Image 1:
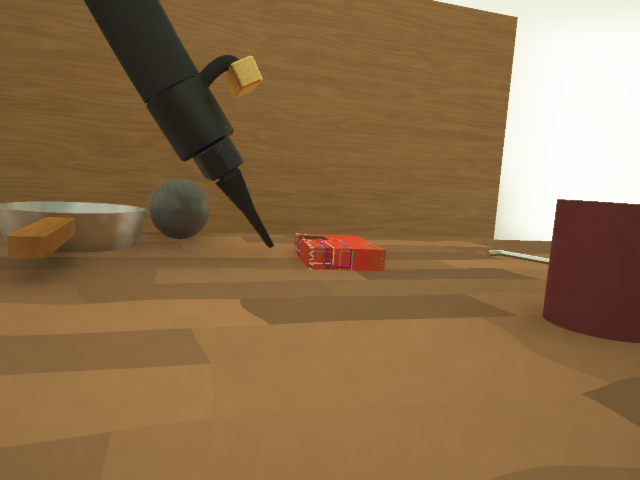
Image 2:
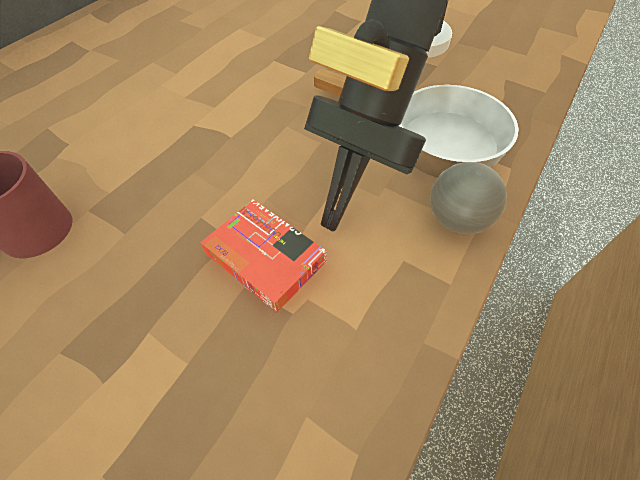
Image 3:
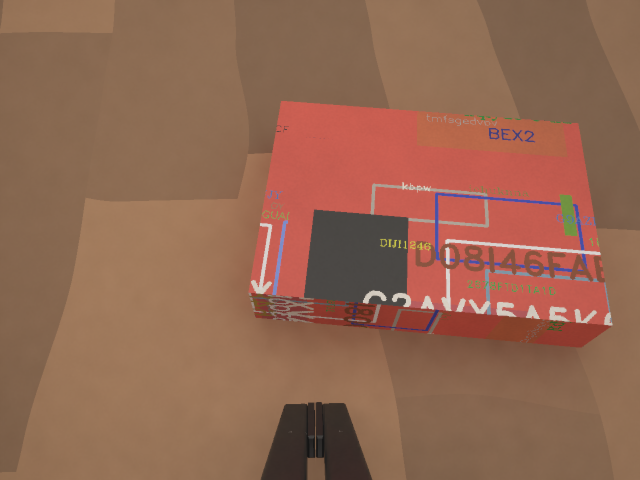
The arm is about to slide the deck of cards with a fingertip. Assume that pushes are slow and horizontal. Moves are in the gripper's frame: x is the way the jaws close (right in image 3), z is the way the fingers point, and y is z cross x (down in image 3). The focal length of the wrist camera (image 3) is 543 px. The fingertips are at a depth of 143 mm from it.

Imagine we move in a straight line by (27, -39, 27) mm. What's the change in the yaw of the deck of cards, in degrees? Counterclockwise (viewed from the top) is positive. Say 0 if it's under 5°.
0
